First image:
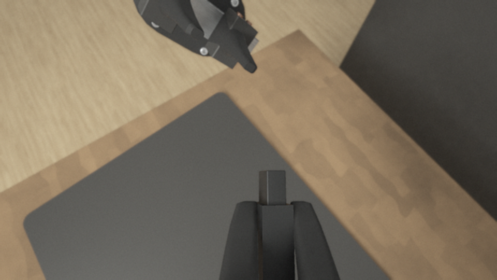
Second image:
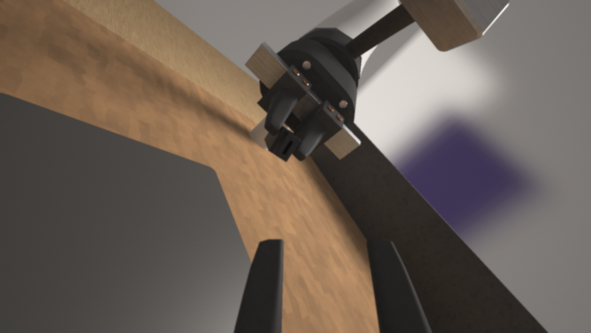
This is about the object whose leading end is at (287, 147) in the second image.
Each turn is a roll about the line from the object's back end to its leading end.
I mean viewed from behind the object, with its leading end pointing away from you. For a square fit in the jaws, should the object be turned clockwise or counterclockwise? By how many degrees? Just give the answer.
counterclockwise, 11 degrees
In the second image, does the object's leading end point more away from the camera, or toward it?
toward
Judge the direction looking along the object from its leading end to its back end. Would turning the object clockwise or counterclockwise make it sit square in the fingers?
clockwise
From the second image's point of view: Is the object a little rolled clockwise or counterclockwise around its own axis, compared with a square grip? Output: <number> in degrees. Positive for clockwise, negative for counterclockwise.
-11
